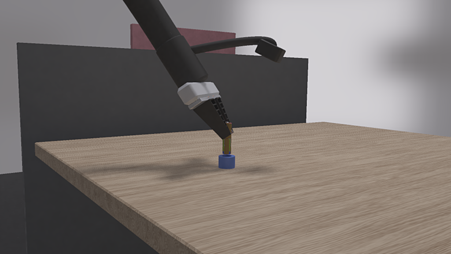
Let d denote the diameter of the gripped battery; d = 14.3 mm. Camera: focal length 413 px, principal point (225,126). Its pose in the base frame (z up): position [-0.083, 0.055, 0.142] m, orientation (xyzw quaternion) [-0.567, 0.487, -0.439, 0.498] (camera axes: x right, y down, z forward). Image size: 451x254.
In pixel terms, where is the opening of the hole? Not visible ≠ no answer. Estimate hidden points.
(226,155)
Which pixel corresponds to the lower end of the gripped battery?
(226,153)
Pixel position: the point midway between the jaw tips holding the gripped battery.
(228,136)
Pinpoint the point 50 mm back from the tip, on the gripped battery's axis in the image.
(227,122)
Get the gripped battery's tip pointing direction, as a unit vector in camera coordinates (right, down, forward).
[-0.01, 0.99, 0.12]
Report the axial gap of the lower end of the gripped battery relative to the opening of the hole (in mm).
2.6 mm
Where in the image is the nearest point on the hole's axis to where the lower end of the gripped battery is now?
(226,154)
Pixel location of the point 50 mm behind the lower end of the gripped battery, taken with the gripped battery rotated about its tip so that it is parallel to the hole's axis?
(227,122)
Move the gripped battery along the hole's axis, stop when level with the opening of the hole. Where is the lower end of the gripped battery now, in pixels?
(226,155)
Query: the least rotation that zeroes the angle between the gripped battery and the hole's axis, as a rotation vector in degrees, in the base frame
[0, 0, 0]
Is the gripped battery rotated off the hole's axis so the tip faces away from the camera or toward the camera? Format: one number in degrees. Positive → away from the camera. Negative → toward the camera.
0
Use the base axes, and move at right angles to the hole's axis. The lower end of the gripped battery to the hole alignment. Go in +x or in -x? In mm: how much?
Unclear from this view: somewhere between 8.0 mm -x and 21.0 mm +x. A closer look or another angle would help.
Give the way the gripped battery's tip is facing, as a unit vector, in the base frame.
[0.00, 0.00, -1.00]
